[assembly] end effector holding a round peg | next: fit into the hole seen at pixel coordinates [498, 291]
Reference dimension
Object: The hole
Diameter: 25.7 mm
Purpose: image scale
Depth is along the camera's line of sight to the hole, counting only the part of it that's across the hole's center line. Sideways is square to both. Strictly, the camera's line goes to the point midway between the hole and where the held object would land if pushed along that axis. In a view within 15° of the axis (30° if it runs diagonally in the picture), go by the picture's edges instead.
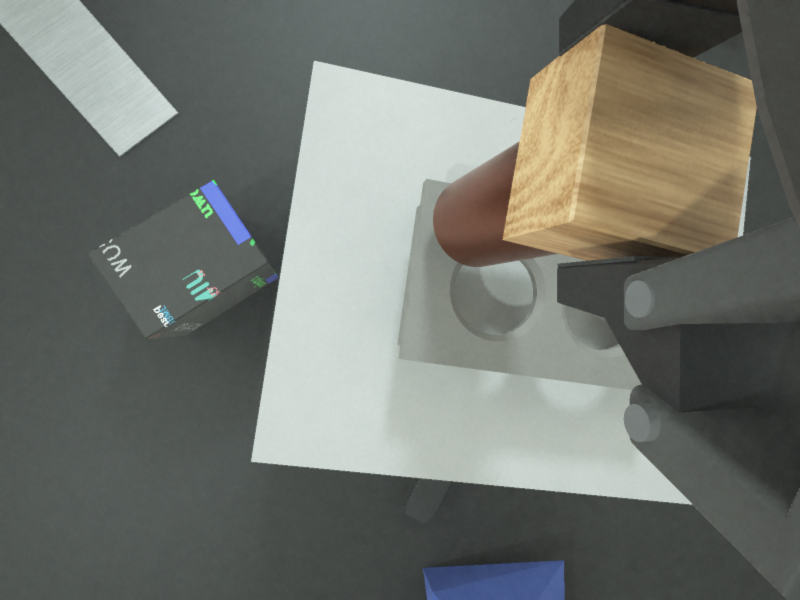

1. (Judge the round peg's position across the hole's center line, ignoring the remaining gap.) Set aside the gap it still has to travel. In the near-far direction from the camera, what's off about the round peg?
It's too near the camera.
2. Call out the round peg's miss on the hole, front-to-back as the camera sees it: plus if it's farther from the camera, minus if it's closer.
-1.9 mm
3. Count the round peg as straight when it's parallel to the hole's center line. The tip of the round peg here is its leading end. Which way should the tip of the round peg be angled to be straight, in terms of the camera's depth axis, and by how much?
Away from the camera, 5°
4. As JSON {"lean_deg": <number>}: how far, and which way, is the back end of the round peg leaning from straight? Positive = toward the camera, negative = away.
{"lean_deg": -5}
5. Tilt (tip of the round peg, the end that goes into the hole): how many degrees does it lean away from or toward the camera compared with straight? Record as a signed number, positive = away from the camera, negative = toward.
-5°
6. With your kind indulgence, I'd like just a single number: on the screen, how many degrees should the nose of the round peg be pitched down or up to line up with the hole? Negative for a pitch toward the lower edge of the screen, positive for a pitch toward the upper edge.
-4°
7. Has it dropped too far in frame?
No
